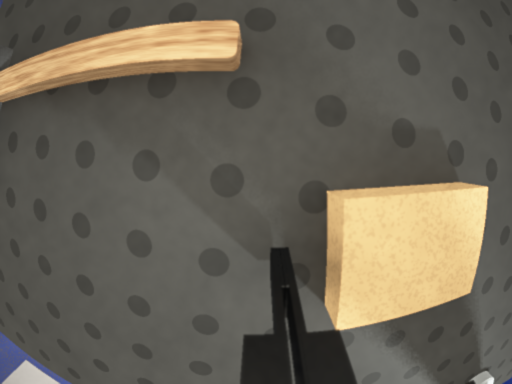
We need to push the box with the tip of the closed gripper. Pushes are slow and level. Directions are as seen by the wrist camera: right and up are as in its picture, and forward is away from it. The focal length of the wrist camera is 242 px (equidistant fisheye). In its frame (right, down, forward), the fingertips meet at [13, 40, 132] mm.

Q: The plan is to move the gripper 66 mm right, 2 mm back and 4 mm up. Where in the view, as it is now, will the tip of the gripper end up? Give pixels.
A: [384, 250]

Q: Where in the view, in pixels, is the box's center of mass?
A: [413, 249]

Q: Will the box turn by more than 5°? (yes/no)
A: no
